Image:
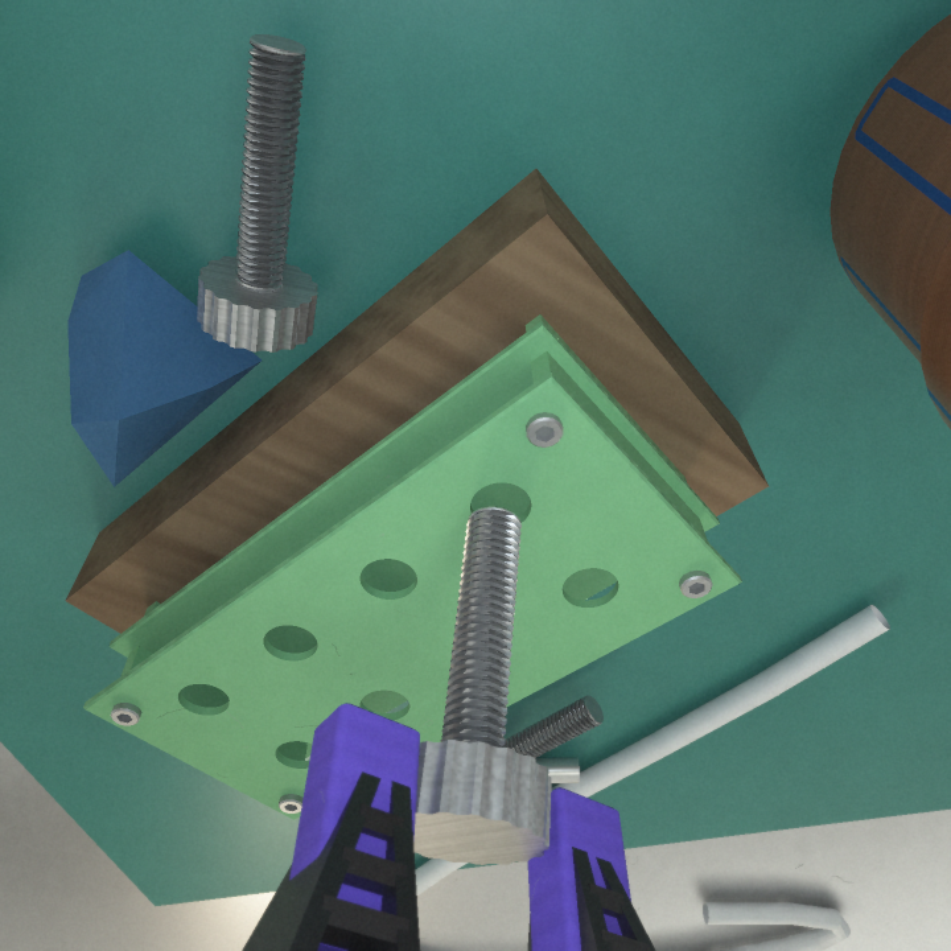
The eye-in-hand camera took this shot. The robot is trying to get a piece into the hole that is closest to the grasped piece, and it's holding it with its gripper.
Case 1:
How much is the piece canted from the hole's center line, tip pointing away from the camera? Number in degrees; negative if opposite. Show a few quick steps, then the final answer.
Tip at [494, 521]
30 mm back along its center line: [475, 718]
If it were straight, that would be at [504, 690]
The difference has a component of 33.6 px farther from the camera
At about 5.17 px/mm, that's 33.6 / 5.17 = 6.5 mm
Its tail end leans asin(6.5 / 30) = 13° that way, so its tip points closer to the camera
Answer: -13

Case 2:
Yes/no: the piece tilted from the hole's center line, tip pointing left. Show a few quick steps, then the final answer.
Tip at [494, 521]
30 mm back along its center line: [475, 718]
If it were straight, that would be at [504, 690]
The difference has a component of 31.9 px left
At about 8.33 px/mm, that's 31.9 / 8.33 = 3.8 mm
Its tail end leans asin(3.8 / 30) = 7° that way, so its tip points right
Answer: no

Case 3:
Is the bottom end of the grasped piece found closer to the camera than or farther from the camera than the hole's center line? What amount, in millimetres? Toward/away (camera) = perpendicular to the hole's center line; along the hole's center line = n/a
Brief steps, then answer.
Tip at [494, 521], hole at [500, 506]
Gap along the axis ≈ 1.2 mm
Pushed straight in, it lands at [494, 515]
Its miss has a component of 8.8 px farther from the camera
Scale that way ≈ 5.22 px/mm
Offset = 8.8 / 5.22 = 1.7 mm
Answer: 1.7 mm farther

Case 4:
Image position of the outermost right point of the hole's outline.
[531, 504]

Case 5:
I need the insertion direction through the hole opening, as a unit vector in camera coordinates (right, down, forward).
[-0.02, -0.62, 0.79]

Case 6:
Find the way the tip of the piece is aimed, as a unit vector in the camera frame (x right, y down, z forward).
[0.09, -0.77, 0.63]
